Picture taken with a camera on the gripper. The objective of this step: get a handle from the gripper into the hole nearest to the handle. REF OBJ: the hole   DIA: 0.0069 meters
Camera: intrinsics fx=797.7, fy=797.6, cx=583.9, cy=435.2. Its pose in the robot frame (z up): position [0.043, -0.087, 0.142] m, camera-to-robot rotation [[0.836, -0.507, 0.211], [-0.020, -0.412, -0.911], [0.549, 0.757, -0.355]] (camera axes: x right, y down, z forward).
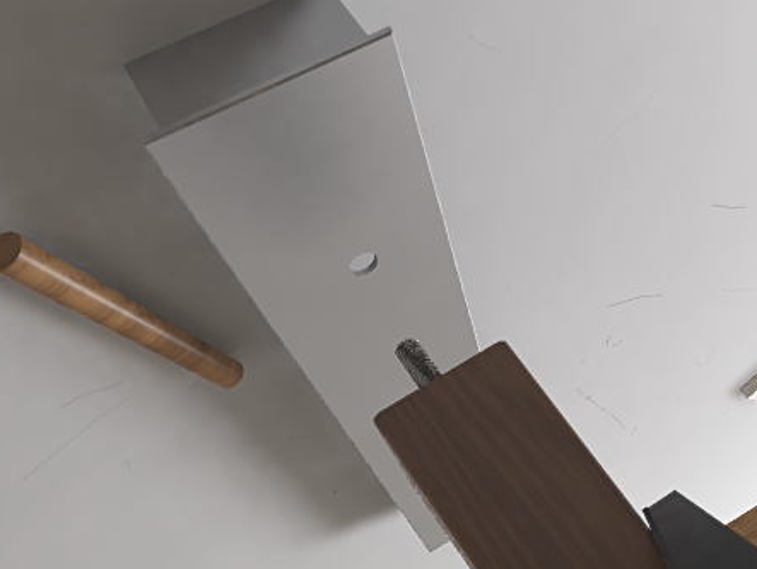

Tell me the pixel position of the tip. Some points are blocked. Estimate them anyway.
[406, 347]

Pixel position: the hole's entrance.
[363, 264]

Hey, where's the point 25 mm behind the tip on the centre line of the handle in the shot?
[463, 425]

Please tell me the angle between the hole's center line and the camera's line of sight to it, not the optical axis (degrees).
50.8°

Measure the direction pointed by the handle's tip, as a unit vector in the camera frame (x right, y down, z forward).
[-0.57, -0.69, 0.45]

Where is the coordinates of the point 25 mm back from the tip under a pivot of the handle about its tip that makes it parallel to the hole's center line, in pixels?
[462, 433]

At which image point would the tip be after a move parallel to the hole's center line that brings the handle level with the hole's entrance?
[362, 280]

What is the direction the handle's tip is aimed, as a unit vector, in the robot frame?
[-0.03, -0.11, -0.99]

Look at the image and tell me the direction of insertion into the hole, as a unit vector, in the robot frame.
[0.00, 0.00, -1.00]

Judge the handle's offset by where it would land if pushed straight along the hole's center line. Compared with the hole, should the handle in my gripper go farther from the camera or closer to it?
It should go closer to the camera.

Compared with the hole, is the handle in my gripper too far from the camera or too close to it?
It's too far from the camera.

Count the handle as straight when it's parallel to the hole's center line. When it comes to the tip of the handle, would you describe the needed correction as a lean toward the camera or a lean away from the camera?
Toward

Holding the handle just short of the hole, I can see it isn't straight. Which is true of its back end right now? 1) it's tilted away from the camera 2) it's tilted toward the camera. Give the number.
2

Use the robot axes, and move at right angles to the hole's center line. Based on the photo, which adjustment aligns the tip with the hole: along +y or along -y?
+y

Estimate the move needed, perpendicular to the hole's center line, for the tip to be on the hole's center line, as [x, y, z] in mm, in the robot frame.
[1.8, 4.6, 0.0]
